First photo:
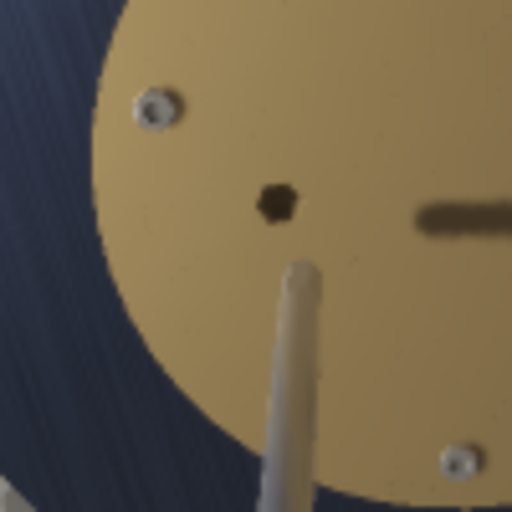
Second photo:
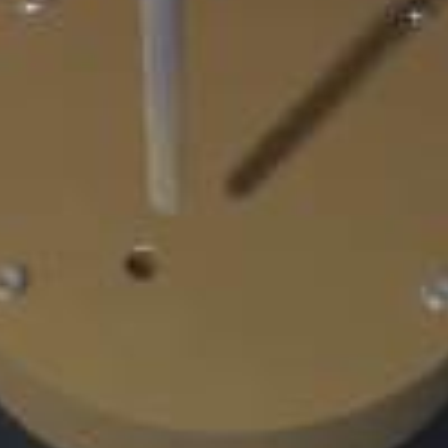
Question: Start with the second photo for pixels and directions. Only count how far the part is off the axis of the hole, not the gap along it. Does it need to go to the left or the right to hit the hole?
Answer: left

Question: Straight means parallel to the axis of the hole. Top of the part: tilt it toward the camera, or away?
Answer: Away

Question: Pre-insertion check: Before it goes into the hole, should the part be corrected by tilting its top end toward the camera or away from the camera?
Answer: Its top end should be tilted 3.9° away from the camera.
